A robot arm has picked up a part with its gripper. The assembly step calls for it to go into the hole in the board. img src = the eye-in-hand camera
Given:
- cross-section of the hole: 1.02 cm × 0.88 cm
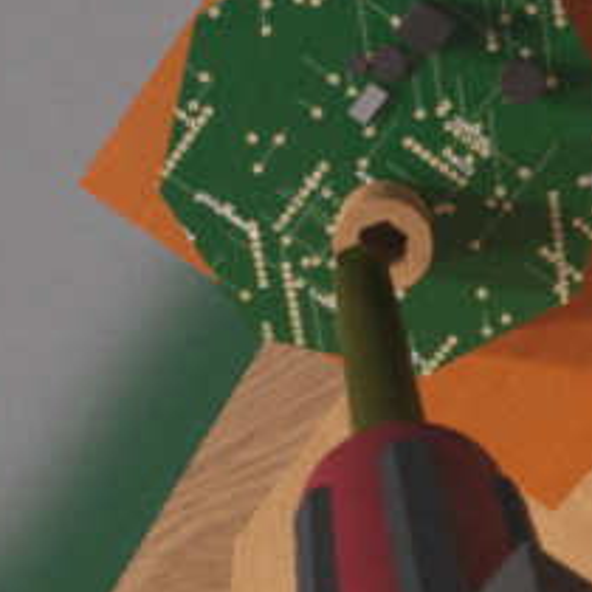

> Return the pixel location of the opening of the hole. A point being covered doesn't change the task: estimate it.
(382, 246)

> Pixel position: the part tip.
(359, 266)

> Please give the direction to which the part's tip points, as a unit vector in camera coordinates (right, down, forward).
[-0.10, -0.41, 0.90]

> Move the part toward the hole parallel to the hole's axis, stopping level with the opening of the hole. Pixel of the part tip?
(362, 251)

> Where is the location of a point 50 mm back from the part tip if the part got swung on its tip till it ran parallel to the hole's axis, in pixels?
(343, 383)

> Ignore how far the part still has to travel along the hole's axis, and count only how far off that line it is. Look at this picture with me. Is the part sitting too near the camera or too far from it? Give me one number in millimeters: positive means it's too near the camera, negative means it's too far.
-1 mm

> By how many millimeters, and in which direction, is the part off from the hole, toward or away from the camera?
1 mm away from the camera

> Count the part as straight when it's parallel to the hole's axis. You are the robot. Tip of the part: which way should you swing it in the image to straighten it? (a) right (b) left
a

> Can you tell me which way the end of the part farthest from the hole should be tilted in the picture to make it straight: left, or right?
Left
